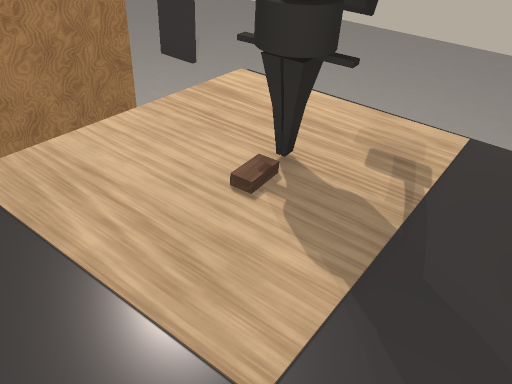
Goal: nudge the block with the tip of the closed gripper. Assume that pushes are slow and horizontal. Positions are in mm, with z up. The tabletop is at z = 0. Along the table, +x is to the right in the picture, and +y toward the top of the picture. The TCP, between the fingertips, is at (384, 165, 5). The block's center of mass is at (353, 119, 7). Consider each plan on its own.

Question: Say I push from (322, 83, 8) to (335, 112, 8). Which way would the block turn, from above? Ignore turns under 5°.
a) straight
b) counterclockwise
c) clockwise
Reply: c

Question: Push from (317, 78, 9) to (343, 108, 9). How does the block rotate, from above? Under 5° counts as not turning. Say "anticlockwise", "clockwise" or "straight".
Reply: straight

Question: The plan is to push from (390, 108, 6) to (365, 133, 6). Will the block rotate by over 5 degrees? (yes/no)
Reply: yes

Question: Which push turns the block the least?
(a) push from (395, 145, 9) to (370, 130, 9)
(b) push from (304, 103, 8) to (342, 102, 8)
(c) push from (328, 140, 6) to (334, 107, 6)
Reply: (a)

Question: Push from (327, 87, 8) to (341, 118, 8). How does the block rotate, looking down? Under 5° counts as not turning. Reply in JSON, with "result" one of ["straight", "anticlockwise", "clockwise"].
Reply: {"result": "clockwise"}

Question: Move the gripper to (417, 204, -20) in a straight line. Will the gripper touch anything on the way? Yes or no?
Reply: Yes

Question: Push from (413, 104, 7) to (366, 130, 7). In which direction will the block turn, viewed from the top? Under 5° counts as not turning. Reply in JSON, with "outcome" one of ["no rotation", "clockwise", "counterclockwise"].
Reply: {"outcome": "counterclockwise"}

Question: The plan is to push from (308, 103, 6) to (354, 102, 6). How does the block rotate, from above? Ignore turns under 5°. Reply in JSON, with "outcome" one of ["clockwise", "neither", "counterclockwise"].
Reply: {"outcome": "counterclockwise"}

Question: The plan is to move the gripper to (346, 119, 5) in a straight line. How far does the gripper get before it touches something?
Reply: About 22 mm

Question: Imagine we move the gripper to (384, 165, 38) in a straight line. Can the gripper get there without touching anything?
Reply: Yes.

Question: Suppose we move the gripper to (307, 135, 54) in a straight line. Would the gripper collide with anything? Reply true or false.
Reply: false
